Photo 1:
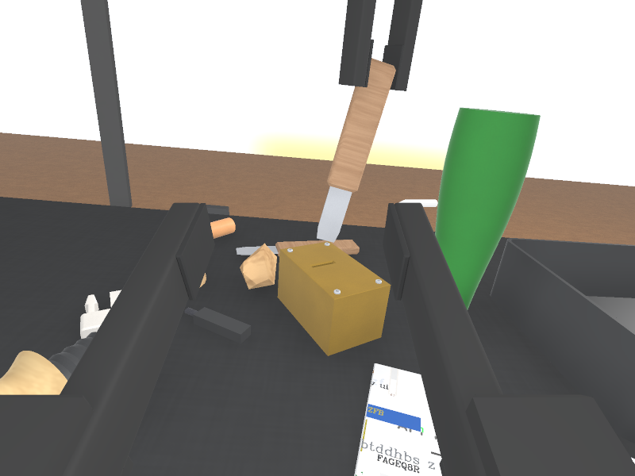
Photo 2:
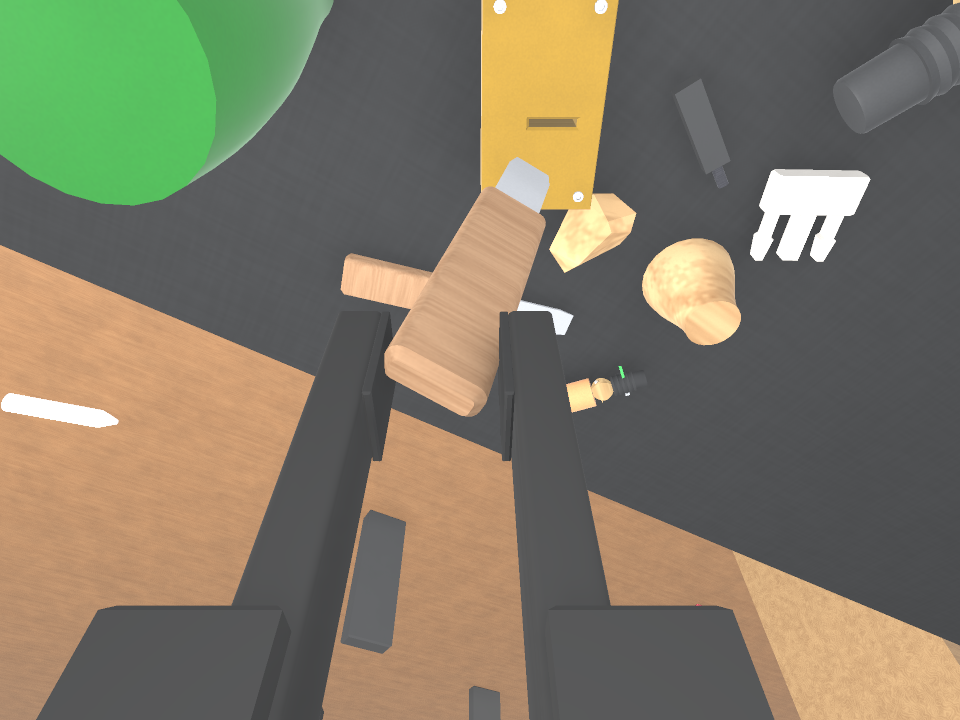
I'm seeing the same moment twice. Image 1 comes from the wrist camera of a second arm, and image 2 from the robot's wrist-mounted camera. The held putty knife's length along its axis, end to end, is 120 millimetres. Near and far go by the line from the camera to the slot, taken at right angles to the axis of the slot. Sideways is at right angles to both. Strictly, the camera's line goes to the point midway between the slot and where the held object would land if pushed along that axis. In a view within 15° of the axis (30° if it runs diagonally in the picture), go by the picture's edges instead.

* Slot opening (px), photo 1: [323, 263]
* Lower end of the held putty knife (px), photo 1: [325, 240]
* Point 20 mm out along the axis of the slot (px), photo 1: [325, 236]
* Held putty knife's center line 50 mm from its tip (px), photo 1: [346, 171]
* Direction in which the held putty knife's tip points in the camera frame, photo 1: [-0.28, 0.93, 0.25]
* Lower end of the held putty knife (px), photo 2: [532, 166]
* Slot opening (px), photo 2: [553, 123]
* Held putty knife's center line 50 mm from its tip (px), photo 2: [504, 228]
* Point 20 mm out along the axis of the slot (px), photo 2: [559, 141]
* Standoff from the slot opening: 11.8 mm
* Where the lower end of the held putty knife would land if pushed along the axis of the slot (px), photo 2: [530, 155]
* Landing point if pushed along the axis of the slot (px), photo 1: [323, 255]
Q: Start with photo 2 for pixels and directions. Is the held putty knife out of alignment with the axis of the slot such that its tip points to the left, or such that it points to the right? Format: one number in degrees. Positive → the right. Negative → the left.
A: 13
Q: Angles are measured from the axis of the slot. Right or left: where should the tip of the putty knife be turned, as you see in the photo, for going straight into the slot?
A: left
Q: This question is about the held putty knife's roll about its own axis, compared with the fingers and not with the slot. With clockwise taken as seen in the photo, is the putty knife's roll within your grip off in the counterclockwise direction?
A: No
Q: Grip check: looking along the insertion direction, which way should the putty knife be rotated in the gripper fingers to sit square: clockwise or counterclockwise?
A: Counterclockwise
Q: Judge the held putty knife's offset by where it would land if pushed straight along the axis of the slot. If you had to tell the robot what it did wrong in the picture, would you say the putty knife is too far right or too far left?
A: I'd say it's too far left.
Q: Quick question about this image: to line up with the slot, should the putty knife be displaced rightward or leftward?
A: It should be displaced rightward.
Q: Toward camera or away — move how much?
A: 7.8 mm toward the camera.
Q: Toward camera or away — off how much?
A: 7.8 mm away from the camera.
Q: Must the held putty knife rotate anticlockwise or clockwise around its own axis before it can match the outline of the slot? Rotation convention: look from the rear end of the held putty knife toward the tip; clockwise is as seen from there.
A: Anticlockwise
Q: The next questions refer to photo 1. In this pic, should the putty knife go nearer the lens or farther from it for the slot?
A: Nearer
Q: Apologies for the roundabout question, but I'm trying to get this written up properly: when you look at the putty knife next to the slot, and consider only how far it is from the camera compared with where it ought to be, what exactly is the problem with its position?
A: It's too far from the camera
